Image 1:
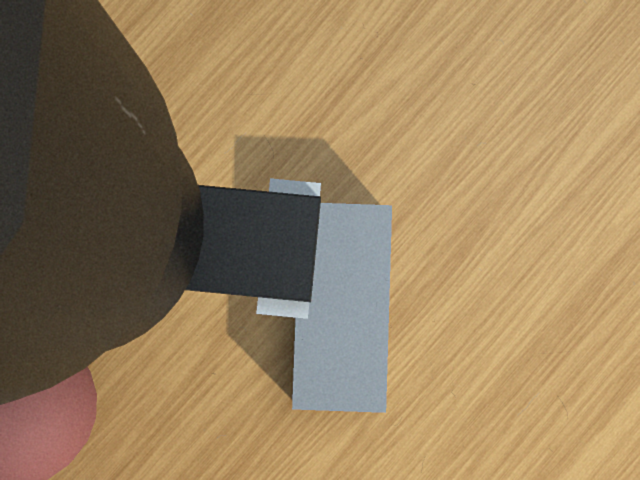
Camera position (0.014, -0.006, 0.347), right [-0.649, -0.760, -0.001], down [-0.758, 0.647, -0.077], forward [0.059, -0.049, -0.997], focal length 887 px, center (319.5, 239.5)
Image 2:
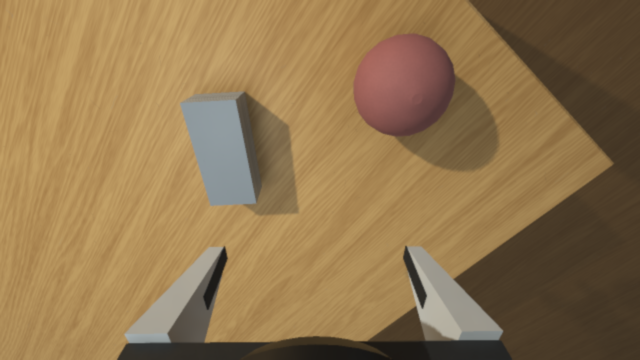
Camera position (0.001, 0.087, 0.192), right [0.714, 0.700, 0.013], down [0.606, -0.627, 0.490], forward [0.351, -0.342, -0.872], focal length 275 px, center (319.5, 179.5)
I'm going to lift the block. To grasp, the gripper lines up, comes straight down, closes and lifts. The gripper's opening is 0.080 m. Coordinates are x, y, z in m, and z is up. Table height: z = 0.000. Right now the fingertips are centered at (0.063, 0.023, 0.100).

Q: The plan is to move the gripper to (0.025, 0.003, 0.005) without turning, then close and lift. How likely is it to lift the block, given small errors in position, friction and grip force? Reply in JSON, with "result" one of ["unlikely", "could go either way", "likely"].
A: {"result": "could go either way"}

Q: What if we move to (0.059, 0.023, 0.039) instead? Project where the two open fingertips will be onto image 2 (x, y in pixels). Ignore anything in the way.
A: (249, 180) and (374, 180)

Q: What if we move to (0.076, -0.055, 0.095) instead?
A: (170, 330) and (308, 329)

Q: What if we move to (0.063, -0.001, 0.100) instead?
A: (197, 279) and (363, 278)

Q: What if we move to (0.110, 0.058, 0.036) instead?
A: (343, 192) and (462, 192)

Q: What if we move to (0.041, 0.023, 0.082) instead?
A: (200, 202) and (366, 202)

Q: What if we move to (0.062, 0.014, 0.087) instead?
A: (222, 242) and (381, 242)

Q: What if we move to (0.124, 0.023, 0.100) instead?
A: (323, 312) and (473, 311)

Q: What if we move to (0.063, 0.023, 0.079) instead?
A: (238, 223) and (392, 223)
